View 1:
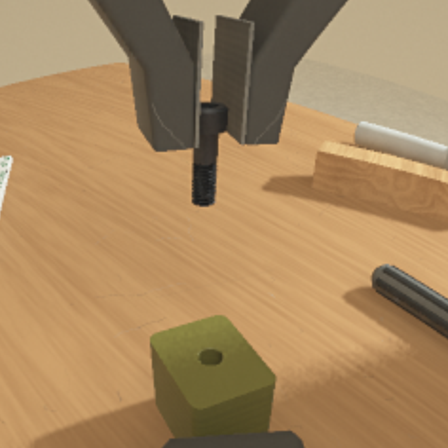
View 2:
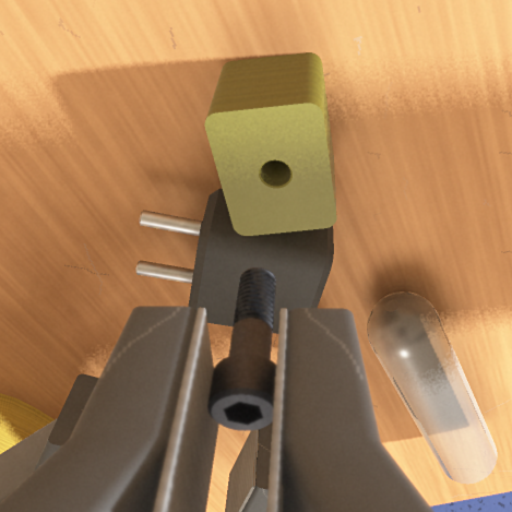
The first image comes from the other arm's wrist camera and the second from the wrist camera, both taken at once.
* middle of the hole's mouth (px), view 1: (210, 356)
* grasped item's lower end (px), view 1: (203, 202)
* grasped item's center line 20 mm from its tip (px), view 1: (206, 124)
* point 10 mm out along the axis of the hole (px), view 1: (211, 328)
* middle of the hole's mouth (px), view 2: (275, 174)
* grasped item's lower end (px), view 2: (258, 279)
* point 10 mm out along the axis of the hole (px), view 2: (273, 199)
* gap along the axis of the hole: 44 mm
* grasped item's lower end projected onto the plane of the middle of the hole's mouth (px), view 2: (273, 143)
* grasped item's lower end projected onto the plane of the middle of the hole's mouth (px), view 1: (201, 338)

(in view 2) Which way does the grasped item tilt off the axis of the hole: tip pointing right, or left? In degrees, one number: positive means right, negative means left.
0

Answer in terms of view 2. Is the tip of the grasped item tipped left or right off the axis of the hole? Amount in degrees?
0 deg

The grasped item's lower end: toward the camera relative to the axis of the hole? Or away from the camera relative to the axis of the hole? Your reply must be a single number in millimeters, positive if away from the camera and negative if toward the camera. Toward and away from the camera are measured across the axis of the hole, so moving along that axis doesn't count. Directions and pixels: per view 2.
-8

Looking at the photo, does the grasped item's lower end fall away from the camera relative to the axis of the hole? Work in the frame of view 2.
no
